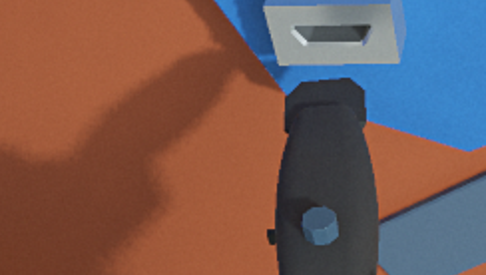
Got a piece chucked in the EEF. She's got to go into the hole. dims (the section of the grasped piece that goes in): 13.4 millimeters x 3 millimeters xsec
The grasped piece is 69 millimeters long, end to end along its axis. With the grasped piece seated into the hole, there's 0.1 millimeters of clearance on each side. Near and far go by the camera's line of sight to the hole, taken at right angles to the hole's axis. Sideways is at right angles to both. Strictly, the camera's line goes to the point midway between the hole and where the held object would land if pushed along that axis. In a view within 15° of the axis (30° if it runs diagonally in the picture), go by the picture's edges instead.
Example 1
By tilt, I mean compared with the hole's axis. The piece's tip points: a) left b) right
a
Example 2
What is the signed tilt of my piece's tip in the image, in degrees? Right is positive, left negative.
-10°
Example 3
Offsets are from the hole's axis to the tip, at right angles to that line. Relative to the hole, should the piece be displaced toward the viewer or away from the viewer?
Toward the viewer
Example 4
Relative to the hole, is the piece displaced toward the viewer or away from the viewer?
Away from the viewer
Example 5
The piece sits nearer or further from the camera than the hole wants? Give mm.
Further, 3 mm.
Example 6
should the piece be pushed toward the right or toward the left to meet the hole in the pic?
toward the left
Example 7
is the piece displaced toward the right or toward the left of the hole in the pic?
toward the right
